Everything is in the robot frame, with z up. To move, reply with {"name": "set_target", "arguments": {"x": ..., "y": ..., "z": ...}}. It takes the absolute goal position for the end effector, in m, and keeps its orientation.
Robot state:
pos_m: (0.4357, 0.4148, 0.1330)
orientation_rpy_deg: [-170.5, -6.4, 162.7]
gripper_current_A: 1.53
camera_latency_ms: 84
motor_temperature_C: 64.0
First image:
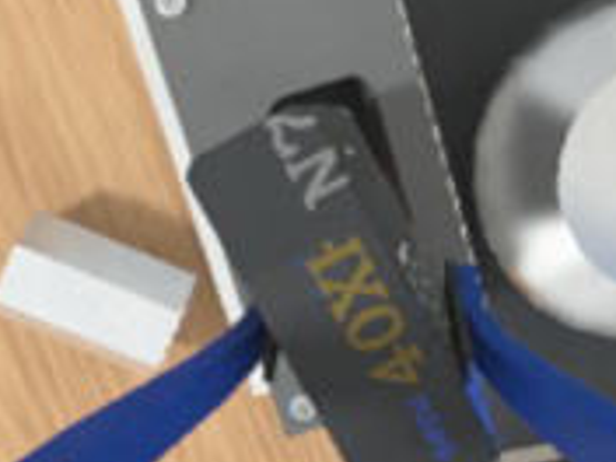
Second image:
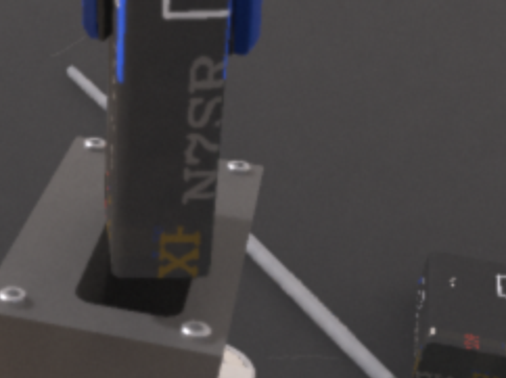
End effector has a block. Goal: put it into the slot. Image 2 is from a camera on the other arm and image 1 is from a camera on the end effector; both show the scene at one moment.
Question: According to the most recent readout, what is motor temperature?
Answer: 64.0 C
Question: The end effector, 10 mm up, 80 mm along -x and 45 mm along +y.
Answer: {"name": "set_target", "arguments": {"x": 0.3557, "y": 0.4598, "z": 0.1430}}
